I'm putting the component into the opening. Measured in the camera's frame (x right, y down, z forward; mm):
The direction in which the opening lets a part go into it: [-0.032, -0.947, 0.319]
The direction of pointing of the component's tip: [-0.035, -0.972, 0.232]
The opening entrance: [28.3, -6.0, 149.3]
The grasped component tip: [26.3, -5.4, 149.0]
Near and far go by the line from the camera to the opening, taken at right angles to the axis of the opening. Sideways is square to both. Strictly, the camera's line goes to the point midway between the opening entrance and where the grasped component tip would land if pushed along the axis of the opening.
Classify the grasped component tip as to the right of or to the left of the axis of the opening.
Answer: left

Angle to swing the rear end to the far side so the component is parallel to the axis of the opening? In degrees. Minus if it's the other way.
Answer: -5

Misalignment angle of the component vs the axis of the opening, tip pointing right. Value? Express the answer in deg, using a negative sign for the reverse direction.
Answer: 1

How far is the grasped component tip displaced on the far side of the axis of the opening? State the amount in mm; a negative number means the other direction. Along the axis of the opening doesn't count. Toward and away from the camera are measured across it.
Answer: -1
